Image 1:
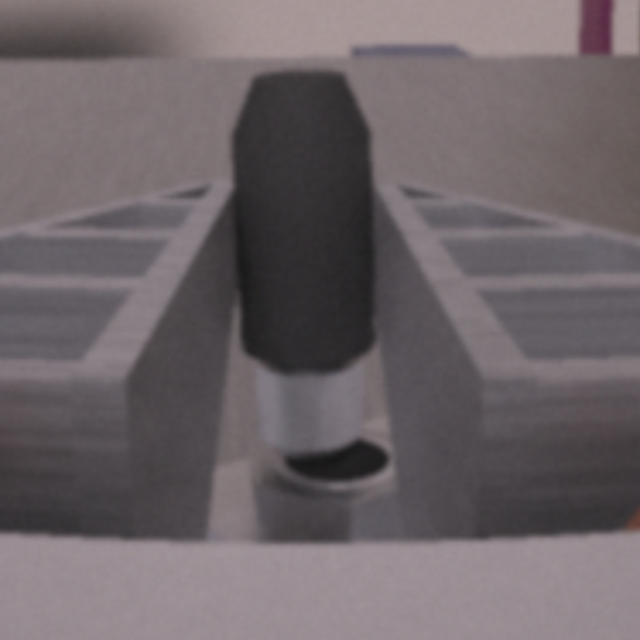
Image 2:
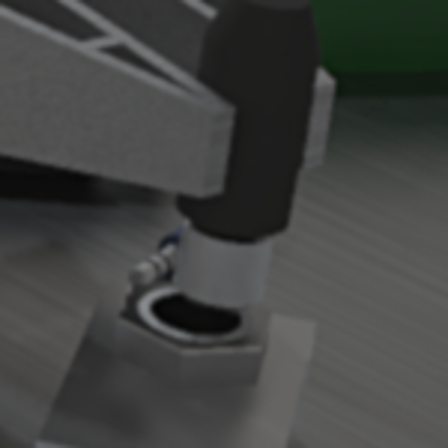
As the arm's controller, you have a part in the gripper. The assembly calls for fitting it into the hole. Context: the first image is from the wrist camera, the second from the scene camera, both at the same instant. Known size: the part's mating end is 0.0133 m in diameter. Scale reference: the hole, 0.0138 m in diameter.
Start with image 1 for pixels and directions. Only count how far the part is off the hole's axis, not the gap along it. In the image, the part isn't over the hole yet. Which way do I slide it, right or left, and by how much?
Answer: Right, 3 mm
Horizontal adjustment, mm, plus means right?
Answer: 3 mm
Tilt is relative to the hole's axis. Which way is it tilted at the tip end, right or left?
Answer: right
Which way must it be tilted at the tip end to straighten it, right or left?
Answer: left
